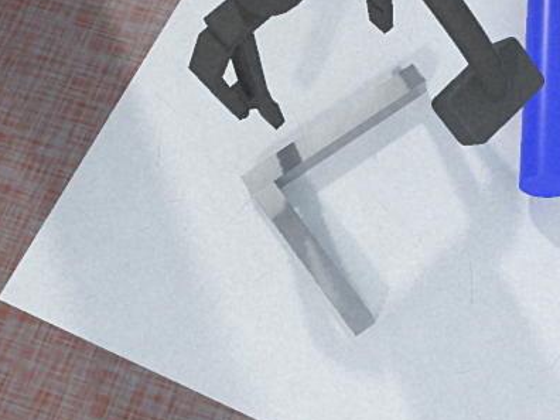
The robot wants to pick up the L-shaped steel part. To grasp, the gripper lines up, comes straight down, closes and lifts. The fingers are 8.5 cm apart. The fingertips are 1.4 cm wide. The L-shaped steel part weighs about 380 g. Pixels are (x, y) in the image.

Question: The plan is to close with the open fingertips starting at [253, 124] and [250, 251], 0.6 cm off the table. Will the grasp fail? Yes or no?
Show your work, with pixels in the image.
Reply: Way in: clear.
The fingers overlap it by 0.8 cm from their tips.
They meet a corner or a slope.
That's too steep for friction to hold.
Answer: Yes
